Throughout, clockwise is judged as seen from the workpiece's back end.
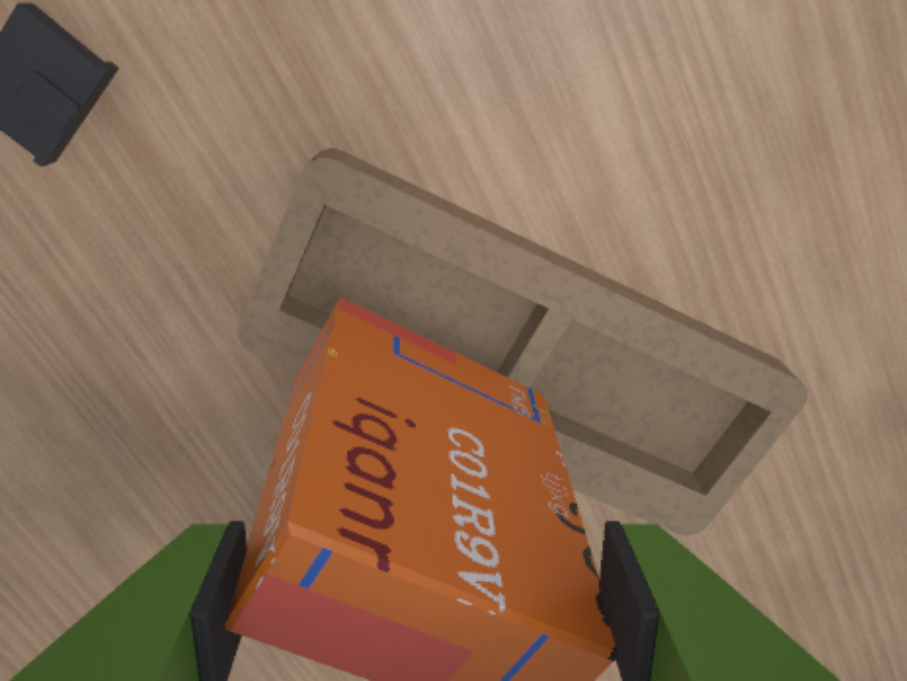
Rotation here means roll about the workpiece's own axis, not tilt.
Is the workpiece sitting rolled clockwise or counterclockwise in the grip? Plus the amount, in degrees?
29.1 degrees clockwise
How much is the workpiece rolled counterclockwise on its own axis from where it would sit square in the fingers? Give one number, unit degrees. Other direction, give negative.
-29.1
